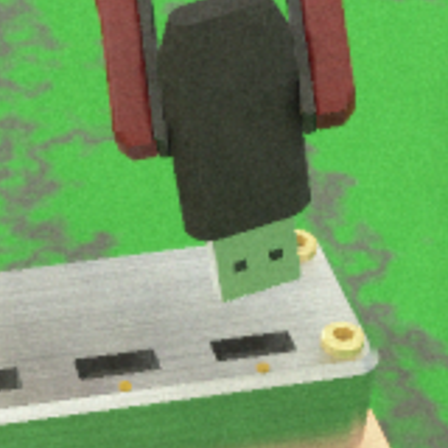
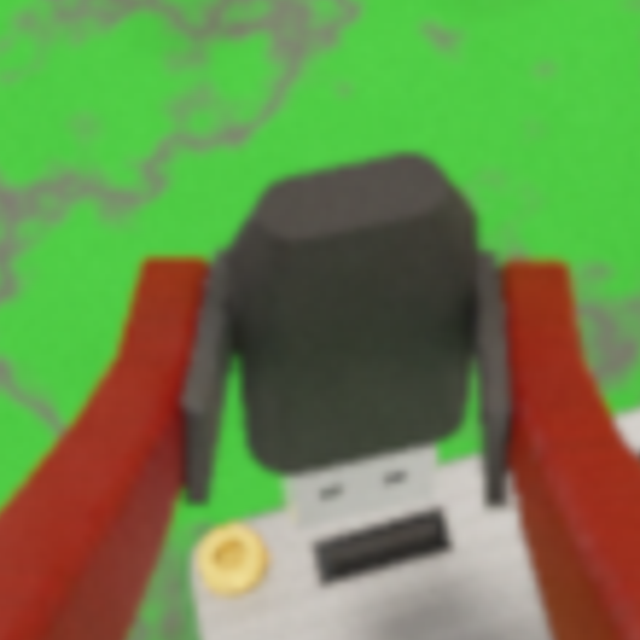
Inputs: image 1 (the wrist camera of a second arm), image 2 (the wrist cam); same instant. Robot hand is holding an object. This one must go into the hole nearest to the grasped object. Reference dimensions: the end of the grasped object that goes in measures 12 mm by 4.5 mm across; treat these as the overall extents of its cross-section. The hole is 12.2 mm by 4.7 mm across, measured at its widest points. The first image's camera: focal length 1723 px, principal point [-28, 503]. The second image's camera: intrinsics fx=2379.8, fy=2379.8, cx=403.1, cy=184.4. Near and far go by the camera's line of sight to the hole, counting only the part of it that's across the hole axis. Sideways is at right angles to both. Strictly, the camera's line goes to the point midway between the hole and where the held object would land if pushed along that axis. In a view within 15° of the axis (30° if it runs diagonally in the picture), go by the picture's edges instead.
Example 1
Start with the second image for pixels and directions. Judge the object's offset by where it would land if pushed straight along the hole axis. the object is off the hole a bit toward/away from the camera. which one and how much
toward, 1 mm

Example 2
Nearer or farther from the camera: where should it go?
farther

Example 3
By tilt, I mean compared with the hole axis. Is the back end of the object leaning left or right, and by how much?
Right, 10°

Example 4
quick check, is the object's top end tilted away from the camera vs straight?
no

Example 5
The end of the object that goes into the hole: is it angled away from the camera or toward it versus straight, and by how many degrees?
Away from the camera, 6°

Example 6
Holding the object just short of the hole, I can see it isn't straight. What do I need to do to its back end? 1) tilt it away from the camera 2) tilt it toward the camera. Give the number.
1

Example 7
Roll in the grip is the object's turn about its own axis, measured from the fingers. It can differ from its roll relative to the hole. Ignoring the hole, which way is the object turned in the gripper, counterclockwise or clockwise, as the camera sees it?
It's turned counterclockwise in the gripper.
